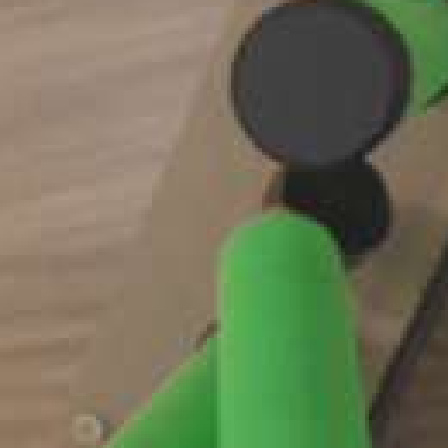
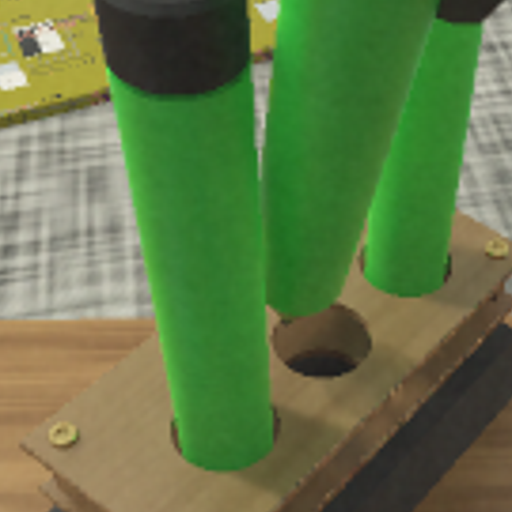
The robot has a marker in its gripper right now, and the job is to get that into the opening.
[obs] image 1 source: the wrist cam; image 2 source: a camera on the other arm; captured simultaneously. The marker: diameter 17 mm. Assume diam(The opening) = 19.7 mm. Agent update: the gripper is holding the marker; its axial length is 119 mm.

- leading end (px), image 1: (275, 205)
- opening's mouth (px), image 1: (327, 212)
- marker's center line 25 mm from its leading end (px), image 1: (281, 276)
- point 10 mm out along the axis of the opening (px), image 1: (317, 221)
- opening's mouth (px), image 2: (322, 338)
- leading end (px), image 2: (286, 321)
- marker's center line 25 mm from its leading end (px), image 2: (298, 266)
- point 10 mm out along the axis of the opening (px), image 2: (322, 305)
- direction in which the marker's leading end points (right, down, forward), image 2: [-0.21, 0.31, 0.93]
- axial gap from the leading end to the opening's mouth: 2 mm
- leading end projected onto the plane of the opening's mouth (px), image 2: (286, 326)
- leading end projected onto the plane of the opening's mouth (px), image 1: (277, 204)
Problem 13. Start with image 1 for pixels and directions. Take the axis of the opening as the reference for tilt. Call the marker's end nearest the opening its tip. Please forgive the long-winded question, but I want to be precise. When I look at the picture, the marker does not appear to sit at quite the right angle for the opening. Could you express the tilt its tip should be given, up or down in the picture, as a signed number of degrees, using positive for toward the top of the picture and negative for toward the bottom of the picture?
-15°
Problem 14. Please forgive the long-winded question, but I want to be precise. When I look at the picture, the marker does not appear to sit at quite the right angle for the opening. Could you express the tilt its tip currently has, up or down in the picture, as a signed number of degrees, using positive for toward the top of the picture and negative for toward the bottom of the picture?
+15°
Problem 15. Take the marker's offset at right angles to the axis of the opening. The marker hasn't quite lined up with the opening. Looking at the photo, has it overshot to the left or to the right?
It has overshot to the left.
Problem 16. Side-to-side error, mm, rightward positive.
-8 mm
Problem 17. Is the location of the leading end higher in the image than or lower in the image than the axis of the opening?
higher
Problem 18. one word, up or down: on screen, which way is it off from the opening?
up
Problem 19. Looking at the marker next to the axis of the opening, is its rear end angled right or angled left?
right
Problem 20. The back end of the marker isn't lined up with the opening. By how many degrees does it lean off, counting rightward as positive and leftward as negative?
+11°
